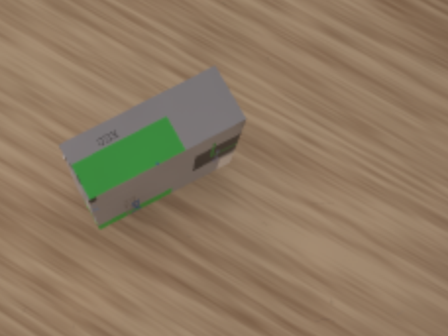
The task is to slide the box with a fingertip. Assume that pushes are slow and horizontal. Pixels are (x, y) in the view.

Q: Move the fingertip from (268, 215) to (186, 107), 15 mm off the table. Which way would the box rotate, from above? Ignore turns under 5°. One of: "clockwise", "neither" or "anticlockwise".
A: anticlockwise
